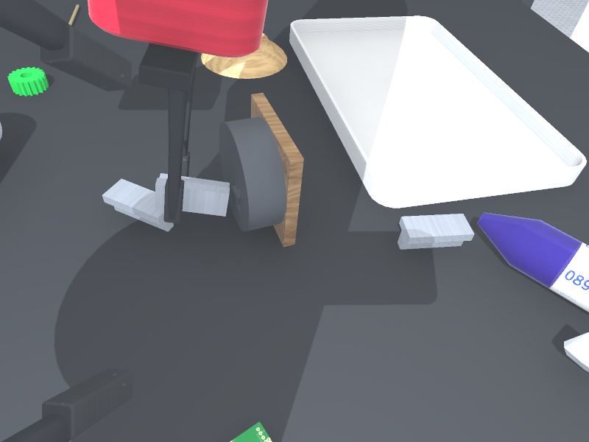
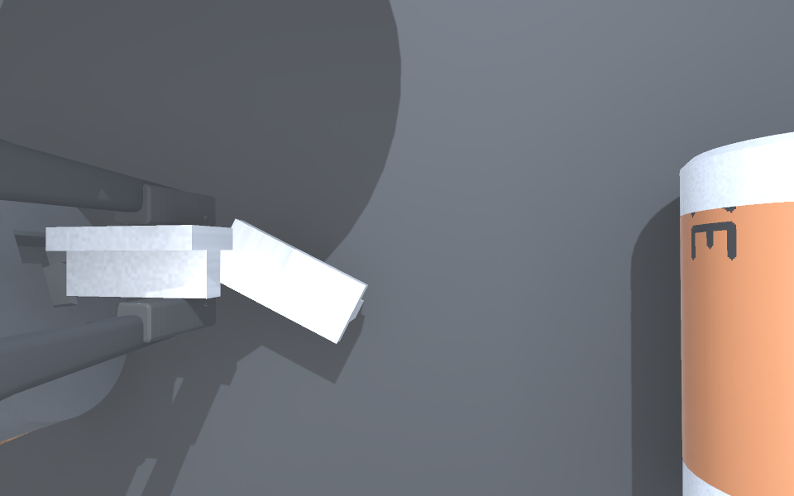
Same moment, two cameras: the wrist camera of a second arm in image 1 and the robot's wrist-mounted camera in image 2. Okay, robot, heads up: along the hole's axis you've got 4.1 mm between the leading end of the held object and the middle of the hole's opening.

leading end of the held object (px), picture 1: (228, 195)
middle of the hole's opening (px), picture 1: (235, 191)
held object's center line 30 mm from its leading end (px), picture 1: (169, 187)
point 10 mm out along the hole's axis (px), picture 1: (216, 195)
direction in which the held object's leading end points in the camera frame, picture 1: [0.97, 0.13, 0.18]
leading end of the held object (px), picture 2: (76, 261)
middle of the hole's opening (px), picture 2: (55, 269)
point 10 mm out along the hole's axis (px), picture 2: (95, 255)
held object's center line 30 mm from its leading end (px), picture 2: (189, 261)
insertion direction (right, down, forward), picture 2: [-0.95, 0.32, 0.05]
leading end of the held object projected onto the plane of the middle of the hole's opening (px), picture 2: (60, 267)
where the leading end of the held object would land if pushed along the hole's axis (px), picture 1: (235, 194)
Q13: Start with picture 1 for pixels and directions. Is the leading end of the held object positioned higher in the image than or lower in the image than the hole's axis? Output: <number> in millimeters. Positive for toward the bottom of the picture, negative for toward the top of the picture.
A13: 1.5
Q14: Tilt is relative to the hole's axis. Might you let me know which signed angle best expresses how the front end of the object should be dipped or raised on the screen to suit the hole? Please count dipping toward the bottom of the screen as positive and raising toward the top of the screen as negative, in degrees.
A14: -19°
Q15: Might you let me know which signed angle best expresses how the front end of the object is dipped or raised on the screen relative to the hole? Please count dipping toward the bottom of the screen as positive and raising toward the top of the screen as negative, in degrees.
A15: +19°
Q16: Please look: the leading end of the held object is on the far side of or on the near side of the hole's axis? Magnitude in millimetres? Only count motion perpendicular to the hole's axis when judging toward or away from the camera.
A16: far side, 0.7 mm
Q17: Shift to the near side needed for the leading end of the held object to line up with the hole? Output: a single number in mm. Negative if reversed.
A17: 0.7
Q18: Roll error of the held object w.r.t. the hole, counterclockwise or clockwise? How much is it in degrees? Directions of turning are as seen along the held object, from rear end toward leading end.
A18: counterclockwise, 1 deg
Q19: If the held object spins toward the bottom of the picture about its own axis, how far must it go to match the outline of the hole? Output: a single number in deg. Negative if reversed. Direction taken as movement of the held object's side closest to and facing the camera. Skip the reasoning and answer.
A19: 1
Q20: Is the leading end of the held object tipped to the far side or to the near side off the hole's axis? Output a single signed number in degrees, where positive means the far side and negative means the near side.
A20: -8
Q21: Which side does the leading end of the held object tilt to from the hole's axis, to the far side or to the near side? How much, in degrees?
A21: near side, 8 deg
